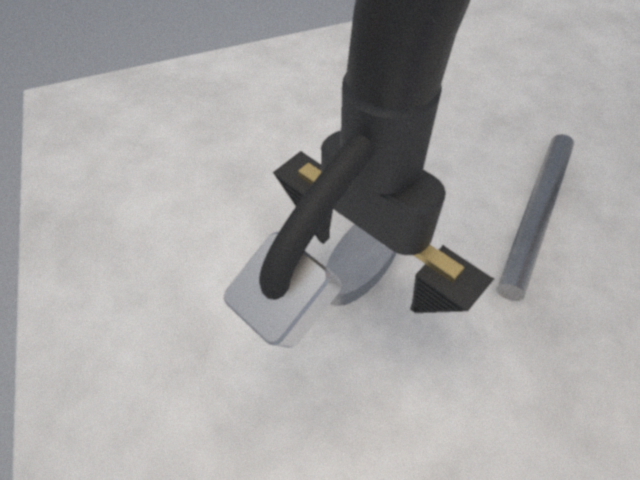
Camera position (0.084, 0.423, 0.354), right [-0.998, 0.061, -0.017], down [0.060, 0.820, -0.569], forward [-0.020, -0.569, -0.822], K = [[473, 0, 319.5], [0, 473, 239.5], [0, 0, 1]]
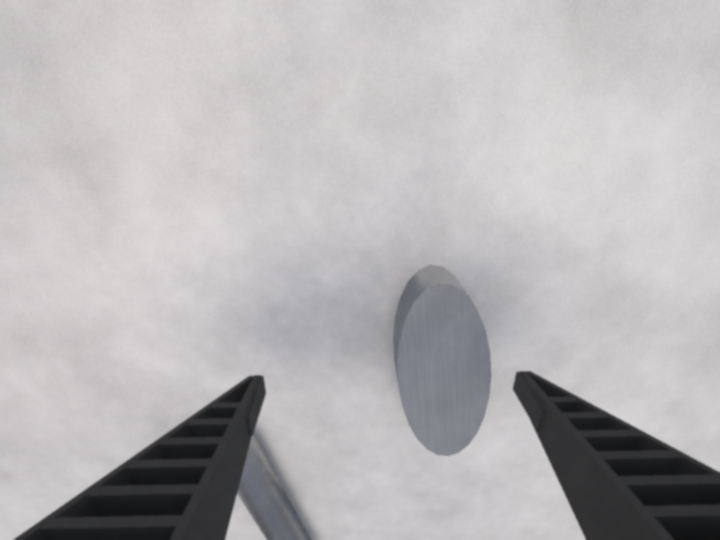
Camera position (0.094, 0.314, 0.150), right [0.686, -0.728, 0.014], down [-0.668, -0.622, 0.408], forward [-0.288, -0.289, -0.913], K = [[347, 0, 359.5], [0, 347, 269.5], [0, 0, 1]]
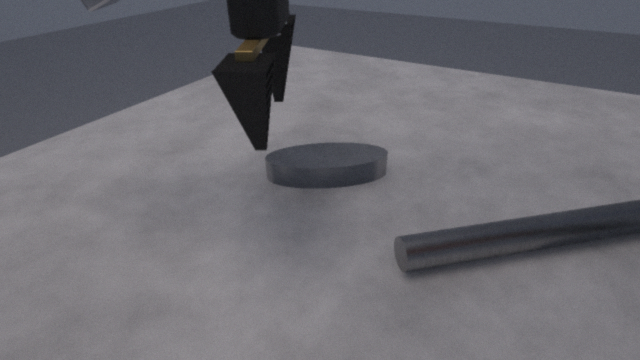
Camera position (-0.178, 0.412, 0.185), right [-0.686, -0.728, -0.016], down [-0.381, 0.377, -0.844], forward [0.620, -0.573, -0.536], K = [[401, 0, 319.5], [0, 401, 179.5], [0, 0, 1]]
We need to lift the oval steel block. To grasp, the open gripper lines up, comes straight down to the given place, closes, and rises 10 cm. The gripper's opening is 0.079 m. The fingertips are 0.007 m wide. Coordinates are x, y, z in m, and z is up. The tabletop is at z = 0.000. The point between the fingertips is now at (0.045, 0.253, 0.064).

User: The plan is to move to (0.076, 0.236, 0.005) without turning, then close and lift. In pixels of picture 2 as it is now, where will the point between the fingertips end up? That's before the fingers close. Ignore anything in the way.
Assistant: (451, 272)

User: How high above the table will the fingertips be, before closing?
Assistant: 0.005 m

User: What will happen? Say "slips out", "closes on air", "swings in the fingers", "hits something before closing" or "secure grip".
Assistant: slips out
